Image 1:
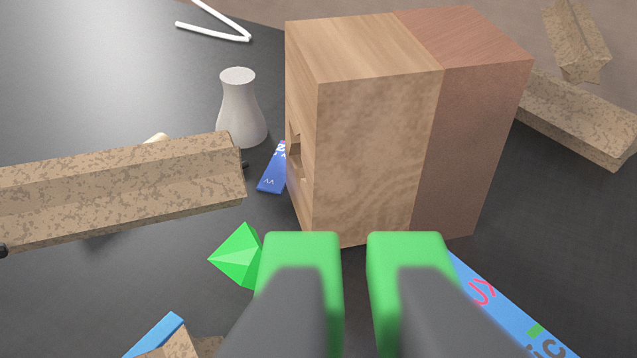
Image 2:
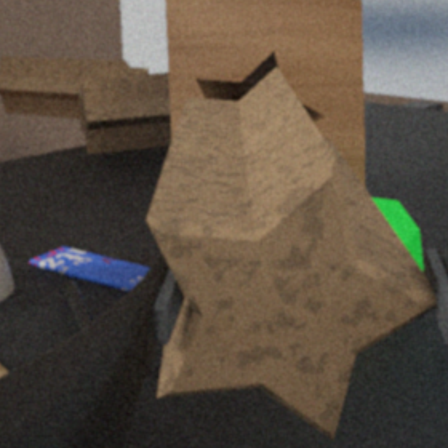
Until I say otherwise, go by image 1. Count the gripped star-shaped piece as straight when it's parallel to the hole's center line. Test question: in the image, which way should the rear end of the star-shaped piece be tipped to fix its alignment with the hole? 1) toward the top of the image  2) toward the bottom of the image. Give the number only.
1
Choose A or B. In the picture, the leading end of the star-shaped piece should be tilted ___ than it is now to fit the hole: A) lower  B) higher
A
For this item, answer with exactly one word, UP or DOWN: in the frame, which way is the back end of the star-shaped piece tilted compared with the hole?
DOWN
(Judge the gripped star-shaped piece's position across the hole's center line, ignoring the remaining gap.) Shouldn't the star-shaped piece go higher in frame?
Yes
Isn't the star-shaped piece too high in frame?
No
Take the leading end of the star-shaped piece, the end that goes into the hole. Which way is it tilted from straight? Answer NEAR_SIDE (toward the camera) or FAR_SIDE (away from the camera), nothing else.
FAR_SIDE
